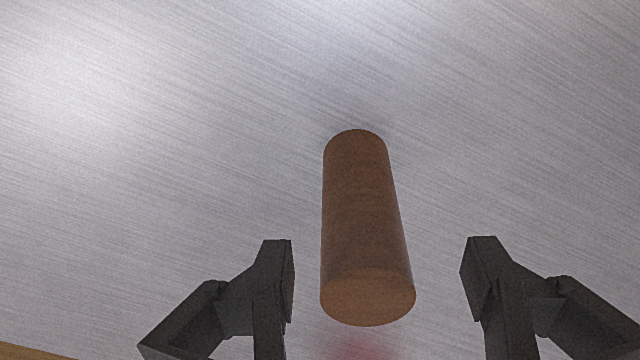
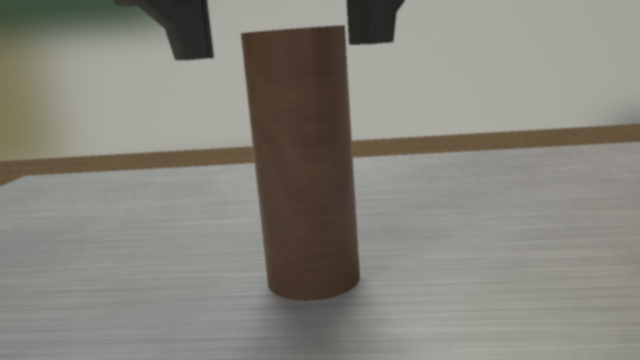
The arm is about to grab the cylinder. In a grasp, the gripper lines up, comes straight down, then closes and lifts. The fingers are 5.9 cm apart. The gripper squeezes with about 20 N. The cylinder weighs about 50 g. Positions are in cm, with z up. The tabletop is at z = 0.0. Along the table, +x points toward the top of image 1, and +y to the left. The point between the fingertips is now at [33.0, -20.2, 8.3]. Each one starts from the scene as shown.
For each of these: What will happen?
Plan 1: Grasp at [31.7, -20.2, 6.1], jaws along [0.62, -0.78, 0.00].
It's held firmly, and lifts cleanly.
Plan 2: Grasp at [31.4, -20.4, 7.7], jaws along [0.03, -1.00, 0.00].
It's held firmly, and lifts cleanly.
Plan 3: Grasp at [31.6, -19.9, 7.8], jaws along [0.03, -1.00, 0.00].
It's held firmly, and lifts cleanly.
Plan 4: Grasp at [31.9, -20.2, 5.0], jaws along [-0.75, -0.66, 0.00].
It's held firmly, and lifts cleanly.
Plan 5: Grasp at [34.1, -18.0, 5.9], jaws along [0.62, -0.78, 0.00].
The fingers miss it, and close on air.
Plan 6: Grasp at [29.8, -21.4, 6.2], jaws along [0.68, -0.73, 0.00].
It slips out as the fingers close.
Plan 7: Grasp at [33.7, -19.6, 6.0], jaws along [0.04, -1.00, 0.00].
A finger catches its edge, and pushes it aside.
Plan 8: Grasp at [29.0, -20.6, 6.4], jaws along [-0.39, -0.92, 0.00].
A finger catches its edge, and pushes it aside.
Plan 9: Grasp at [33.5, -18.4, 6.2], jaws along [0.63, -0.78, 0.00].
It slips out as the fingers close.
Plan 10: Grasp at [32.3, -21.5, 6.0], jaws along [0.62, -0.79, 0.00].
A finger hits the cylinder on the way in.
